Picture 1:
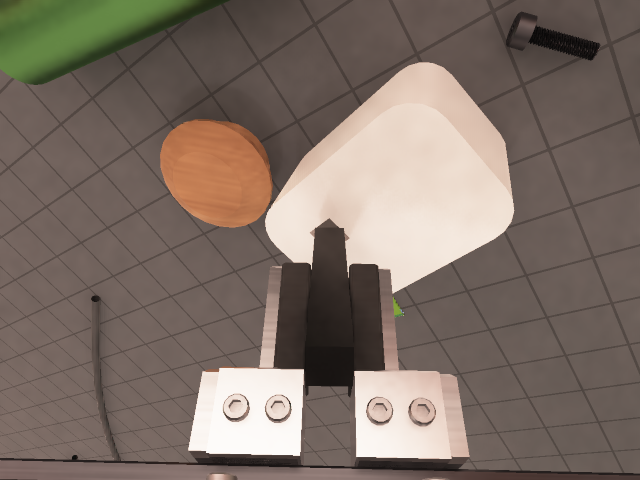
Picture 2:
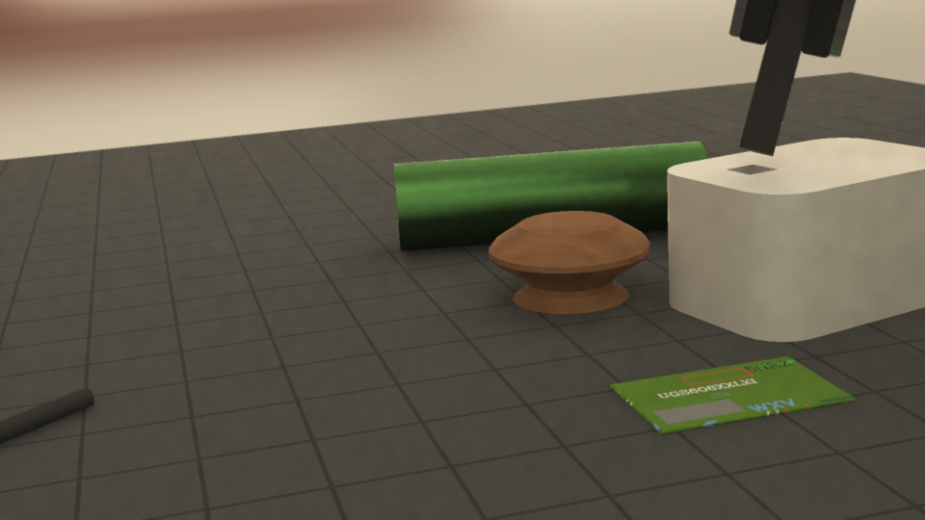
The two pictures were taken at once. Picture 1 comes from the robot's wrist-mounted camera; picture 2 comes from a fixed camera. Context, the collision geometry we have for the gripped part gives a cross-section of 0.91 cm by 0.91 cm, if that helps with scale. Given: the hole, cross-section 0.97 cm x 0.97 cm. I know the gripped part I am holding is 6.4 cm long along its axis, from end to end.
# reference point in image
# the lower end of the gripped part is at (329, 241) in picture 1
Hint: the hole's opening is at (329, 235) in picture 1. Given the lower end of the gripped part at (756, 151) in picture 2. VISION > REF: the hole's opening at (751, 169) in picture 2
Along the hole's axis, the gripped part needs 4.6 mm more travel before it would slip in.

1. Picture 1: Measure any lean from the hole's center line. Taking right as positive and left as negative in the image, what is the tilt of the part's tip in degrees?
-8.1°
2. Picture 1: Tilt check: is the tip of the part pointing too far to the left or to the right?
left
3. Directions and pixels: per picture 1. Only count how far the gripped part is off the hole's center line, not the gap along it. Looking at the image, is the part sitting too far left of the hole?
No
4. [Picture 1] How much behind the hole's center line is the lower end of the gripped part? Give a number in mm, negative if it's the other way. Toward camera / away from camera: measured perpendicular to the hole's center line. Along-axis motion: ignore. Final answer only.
-1
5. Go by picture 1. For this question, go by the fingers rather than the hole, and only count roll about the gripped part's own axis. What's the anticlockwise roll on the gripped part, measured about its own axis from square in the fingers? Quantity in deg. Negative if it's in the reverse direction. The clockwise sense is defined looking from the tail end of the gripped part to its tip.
1.0
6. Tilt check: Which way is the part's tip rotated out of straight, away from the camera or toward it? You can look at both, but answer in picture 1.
The tip is rotated 18.5° away from the camera.
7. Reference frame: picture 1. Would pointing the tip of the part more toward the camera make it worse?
No
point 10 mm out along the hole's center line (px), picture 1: (321, 253)
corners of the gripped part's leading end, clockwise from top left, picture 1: (315, 227), (343, 227), (343, 254), (315, 254)
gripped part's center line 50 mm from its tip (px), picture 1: (329, 326)
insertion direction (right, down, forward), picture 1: [0.26, -0.58, 0.78]
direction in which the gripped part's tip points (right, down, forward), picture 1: [0.02, -0.37, 0.93]
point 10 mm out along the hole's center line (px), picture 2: (751, 132)
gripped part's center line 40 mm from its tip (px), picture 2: (795, 4)
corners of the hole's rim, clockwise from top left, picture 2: (725, 169), (753, 164), (778, 169), (749, 174)
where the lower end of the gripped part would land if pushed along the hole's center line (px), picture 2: (756, 168)
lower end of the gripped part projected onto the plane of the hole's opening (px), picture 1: (332, 232)
